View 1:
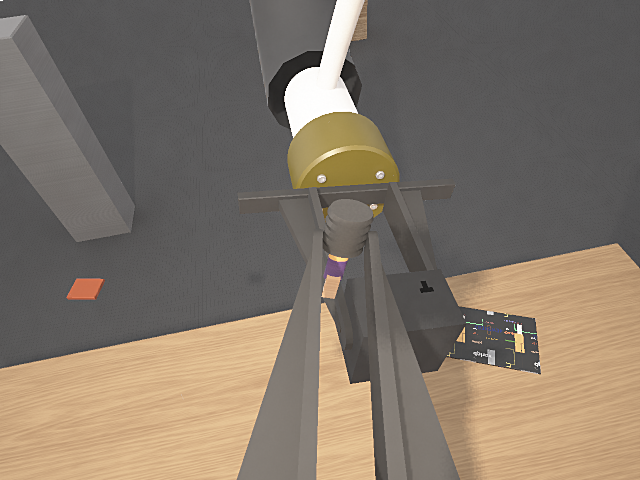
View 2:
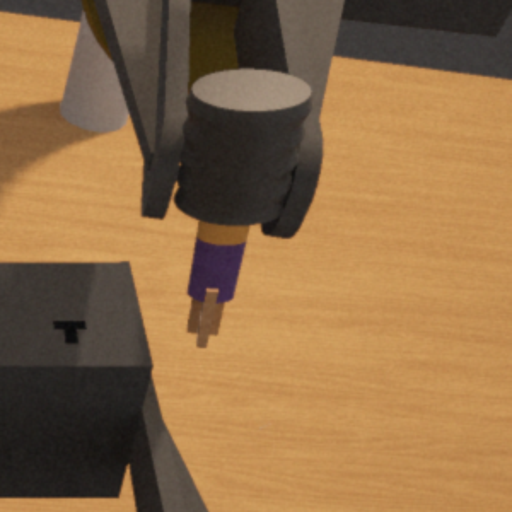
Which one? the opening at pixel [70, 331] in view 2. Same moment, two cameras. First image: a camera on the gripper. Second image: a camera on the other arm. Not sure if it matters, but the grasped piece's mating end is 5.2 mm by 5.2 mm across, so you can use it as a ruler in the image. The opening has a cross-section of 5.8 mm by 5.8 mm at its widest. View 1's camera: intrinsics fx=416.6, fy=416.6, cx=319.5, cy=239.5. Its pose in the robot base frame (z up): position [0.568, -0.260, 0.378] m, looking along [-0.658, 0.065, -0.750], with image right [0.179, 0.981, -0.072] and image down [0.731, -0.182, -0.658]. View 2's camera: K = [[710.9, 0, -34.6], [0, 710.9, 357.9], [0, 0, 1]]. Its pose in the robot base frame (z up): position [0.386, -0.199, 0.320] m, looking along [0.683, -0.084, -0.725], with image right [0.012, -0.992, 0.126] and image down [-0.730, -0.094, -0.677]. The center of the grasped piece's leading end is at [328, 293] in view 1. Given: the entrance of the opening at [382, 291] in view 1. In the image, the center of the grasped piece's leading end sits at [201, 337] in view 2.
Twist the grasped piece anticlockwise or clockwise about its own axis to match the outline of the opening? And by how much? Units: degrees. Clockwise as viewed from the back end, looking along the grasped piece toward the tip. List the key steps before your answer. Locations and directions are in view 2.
Across its tip, its midline runs from [186, 336] to [217, 339]
Matched to the opening, that would run from [186, 338] to [217, 336]
So it's rolled about 14° clockwise
Answer: anticlockwise, 14°
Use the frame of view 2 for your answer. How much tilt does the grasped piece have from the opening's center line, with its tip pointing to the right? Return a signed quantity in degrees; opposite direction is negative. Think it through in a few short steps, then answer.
Tip at [201, 337]
30 mm back along its center line: [230, 191]
If it were straight, that would be at [249, 190]
The difference has a component of 18.3 px to the left
At about 7.33 px/mm, that's 18.3 / 7.33 = 2.5 mm
Its back end leans asin(2.5 / 30) = 5° that way, so its tip points to the right
Answer: 5
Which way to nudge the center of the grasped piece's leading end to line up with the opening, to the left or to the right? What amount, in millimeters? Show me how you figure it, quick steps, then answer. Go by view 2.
Tip at [201, 337], opening at [70, 331]
Gap along the axis ≈ 0.3 mm
Pushed straight in, it lands at [201, 339]
Its miss has a component of 129.1 px to the right
Scale that way ≈ 5.84 px/mm
Offset = 129.1 / 5.84 = 22.1 mm
Answer: left, 22.1 mm
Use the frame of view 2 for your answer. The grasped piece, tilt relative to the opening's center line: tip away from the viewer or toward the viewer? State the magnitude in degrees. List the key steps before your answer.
If it were straight, the grasped piece would be seen about 47° from end-on
It's seen about 45° from end-on
Its back end leans 47 - 45 = 2° toward the viewer, so its tip points away from the viewer
Answer: away, 2°
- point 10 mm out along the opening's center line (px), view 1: [387, 276]
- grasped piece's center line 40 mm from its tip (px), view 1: [348, 222]
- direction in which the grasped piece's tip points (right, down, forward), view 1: [-0.15, 0.69, 0.71]
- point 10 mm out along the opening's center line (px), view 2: [76, 289]
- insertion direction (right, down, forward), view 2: [0.02, 0.68, 0.73]
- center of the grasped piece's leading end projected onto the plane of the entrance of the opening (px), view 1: [328, 293]
